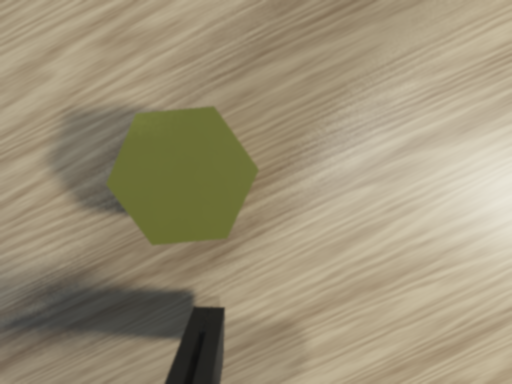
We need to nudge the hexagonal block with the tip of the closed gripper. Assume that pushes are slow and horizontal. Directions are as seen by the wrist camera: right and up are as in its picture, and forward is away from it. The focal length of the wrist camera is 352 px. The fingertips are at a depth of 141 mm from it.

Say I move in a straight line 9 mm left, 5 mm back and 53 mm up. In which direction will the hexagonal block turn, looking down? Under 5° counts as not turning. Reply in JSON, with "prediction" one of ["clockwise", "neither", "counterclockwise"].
{"prediction": "clockwise"}
